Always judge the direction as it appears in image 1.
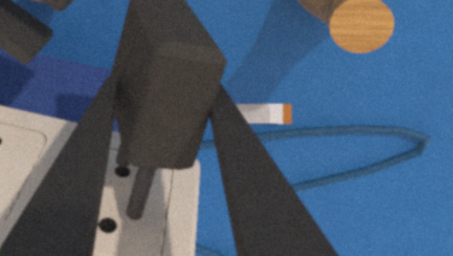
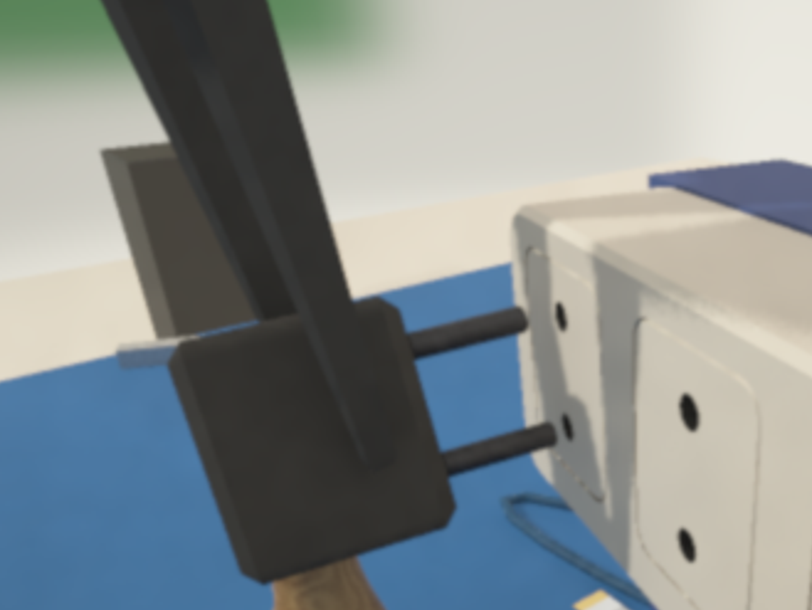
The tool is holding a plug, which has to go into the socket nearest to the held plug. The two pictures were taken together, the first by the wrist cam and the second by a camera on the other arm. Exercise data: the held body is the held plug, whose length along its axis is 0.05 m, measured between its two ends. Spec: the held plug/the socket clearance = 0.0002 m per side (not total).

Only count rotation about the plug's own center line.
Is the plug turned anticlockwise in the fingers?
Yes
